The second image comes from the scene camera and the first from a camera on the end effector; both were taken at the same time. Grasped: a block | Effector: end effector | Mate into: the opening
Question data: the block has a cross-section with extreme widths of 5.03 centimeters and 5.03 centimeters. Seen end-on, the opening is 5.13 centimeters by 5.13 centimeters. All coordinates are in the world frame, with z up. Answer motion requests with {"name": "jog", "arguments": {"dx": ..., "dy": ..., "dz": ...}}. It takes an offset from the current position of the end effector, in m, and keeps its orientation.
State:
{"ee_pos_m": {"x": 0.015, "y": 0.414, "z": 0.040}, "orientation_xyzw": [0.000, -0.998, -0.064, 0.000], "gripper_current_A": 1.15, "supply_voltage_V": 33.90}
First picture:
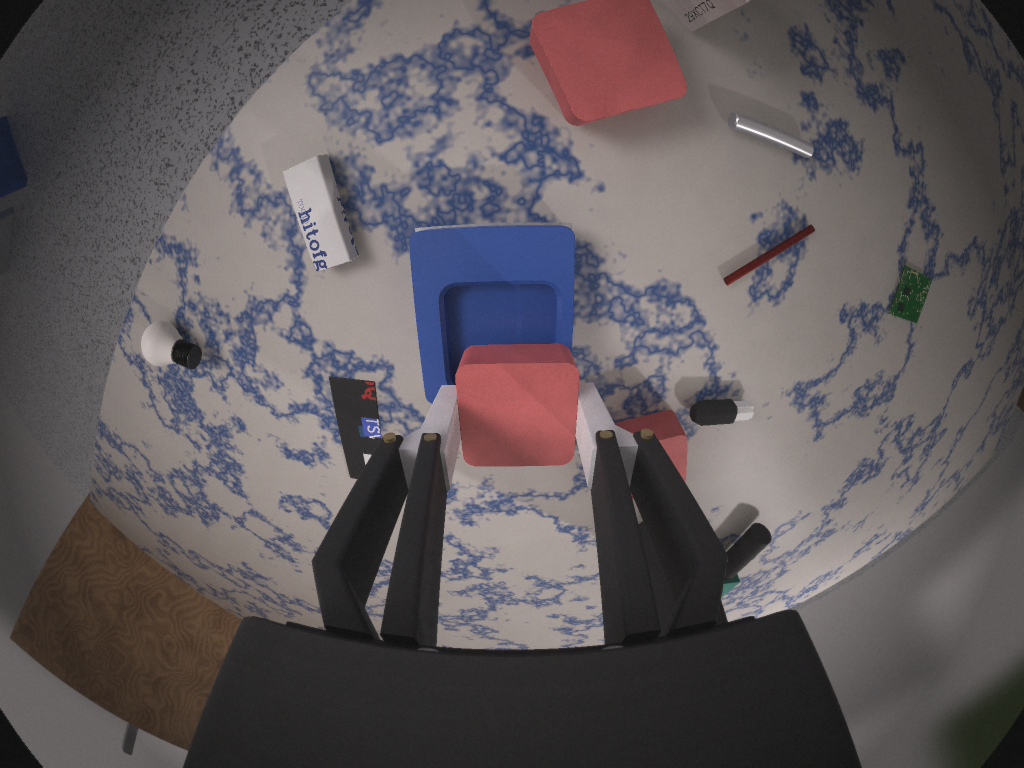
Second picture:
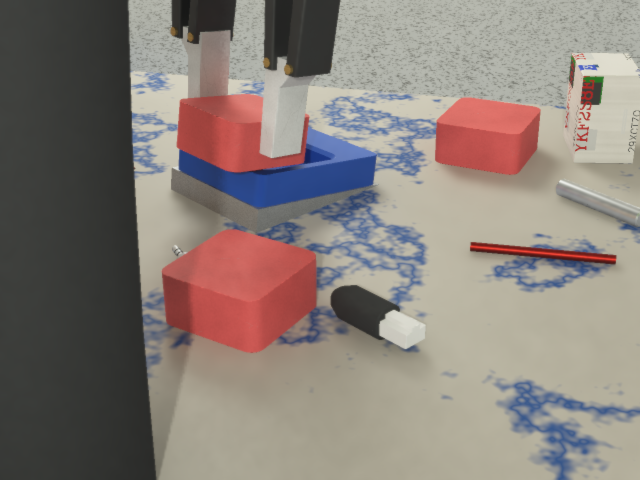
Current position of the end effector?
{"x": 0.015, "y": 0.414, "z": 0.040}
